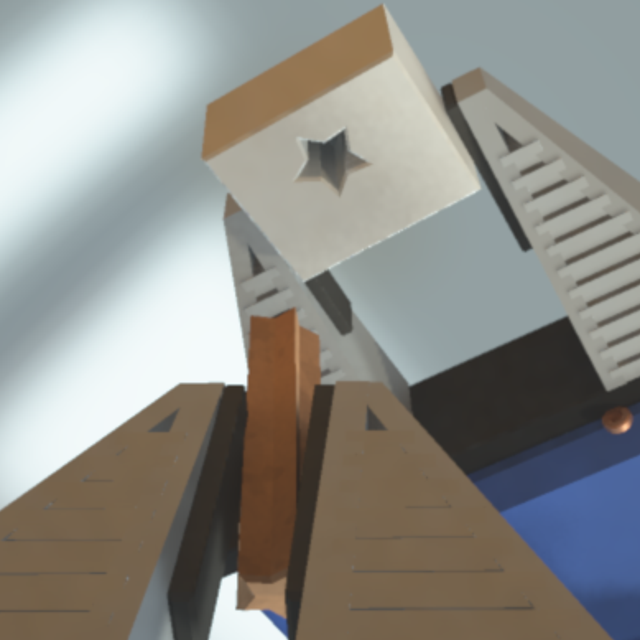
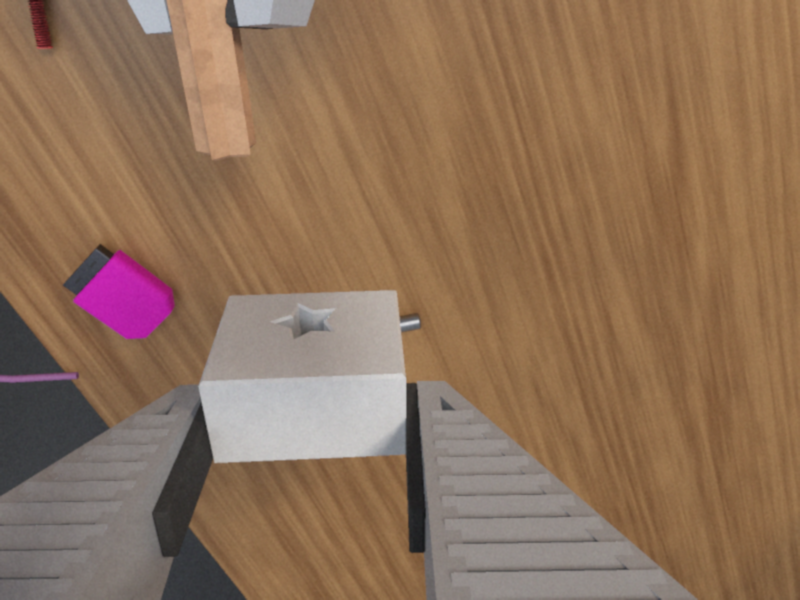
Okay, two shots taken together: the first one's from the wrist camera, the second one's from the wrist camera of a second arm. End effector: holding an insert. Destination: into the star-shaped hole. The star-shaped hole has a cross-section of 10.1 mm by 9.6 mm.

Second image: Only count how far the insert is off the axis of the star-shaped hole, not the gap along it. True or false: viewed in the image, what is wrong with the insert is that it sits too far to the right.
False
